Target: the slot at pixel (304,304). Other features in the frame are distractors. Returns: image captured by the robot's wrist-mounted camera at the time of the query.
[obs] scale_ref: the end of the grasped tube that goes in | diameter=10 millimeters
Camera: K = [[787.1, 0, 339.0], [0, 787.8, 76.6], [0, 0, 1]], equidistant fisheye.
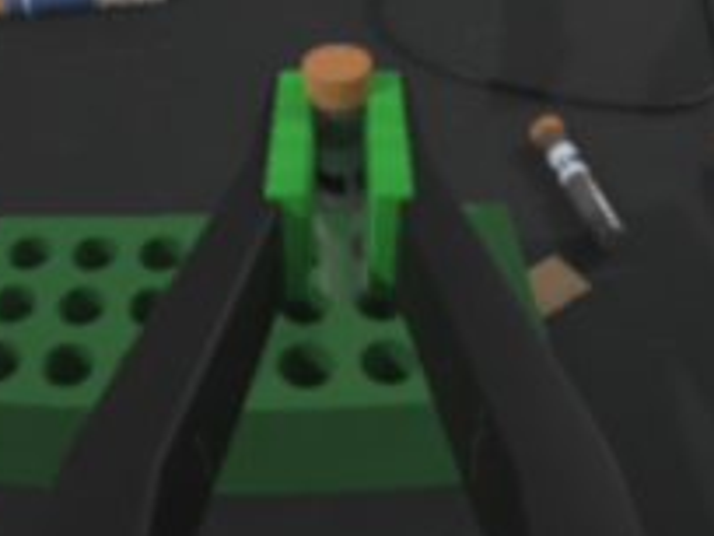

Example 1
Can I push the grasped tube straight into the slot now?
No. Shift the grasped tube 0.009 m to the left and 0.002 m away from the viewer. Then guide it straight in.
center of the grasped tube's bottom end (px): (344, 290)
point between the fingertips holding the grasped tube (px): (339, 123)
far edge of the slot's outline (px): (304, 283)
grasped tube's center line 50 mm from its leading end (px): (338, 117)
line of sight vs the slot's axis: 41°
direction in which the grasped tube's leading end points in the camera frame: [0.02, 0.83, 0.55]
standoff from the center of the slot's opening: 0.007 m
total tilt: 1°
